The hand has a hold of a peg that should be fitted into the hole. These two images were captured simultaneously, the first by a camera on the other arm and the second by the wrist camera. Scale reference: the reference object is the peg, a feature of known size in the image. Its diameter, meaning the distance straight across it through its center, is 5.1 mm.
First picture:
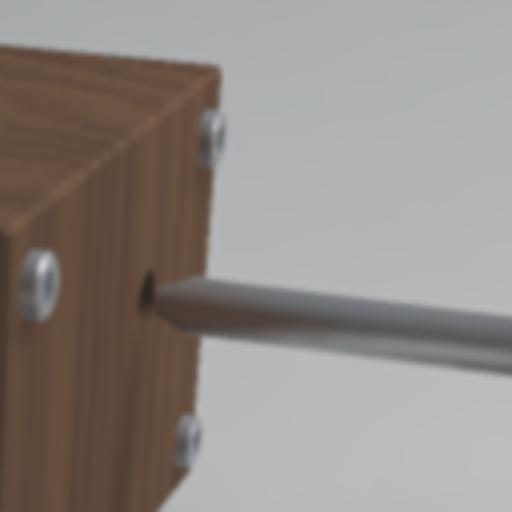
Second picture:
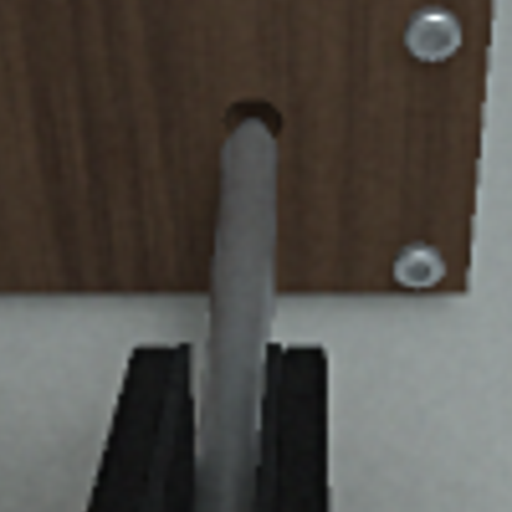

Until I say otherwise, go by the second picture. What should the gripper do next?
It's lined up and straight, so slide it straight in.
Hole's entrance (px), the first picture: [146, 301]
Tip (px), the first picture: [159, 301]
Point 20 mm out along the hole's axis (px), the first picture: [366, 329]
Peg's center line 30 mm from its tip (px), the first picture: [495, 345]
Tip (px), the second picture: [252, 129]
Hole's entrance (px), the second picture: [253, 121]
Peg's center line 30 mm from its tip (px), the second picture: [235, 398]
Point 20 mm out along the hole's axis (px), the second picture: [243, 283]
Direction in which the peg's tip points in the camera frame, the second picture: [0.00, -0.53, 0.85]
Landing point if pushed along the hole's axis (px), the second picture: [252, 120]
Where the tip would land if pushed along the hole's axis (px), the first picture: [146, 300]
